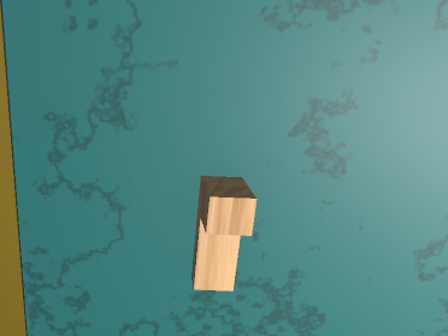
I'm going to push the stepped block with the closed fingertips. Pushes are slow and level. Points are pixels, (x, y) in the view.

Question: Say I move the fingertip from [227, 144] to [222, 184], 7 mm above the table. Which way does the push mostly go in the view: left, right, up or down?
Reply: down

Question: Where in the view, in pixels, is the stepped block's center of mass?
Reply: [220, 226]

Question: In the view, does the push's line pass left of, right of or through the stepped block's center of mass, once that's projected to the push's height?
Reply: Through it

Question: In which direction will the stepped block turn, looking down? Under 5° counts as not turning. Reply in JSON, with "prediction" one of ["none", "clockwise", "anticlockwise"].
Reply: {"prediction": "none"}
